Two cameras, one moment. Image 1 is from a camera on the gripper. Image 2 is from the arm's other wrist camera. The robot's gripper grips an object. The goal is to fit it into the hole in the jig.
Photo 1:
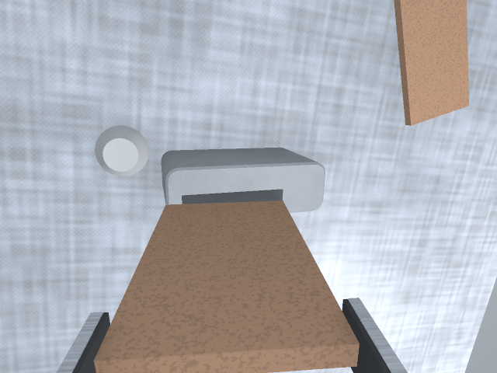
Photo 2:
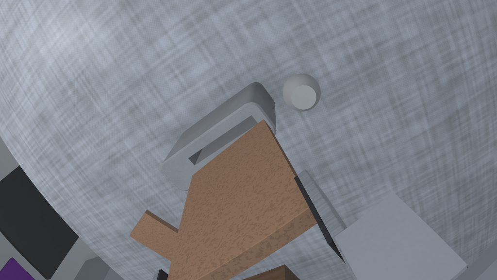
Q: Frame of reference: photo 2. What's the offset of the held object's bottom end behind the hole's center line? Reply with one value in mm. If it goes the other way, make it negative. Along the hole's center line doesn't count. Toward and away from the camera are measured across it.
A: -6.8
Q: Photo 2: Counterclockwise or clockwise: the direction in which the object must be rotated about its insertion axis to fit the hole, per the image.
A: clockwise
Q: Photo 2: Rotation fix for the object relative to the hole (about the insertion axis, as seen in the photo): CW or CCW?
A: CW
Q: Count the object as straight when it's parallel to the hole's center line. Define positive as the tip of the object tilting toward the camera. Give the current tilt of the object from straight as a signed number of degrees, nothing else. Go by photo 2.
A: -10
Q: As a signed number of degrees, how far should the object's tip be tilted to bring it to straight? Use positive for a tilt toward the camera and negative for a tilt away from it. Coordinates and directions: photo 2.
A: +10°
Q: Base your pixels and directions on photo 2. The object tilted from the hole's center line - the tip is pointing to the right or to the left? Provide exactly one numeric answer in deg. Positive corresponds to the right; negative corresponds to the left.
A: -6
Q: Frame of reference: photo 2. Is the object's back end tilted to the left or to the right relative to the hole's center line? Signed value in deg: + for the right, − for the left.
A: 6
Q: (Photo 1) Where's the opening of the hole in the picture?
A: [234, 198]
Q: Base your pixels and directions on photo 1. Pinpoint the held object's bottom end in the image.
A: [225, 208]
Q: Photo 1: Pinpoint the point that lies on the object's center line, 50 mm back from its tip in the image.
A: [227, 259]
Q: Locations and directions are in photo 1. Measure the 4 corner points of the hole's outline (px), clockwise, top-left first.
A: [181, 195], [283, 189], [282, 201], [182, 208]
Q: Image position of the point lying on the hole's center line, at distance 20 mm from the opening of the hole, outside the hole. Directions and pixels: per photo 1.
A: [244, 210]
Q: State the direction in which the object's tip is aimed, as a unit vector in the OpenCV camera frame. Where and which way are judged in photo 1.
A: [-0.08, -0.30, 0.95]
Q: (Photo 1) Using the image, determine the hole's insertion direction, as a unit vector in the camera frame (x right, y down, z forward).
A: [-0.28, -0.28, 0.92]
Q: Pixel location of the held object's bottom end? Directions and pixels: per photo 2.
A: [229, 151]
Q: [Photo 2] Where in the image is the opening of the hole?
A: [221, 141]
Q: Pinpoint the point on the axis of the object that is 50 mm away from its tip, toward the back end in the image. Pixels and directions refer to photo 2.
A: [231, 192]
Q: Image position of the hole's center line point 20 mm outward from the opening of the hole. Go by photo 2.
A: [215, 156]
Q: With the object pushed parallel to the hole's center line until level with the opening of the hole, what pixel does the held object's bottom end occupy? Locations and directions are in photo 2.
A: [234, 136]
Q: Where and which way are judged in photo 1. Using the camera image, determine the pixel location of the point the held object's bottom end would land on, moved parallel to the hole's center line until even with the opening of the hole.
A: [216, 195]
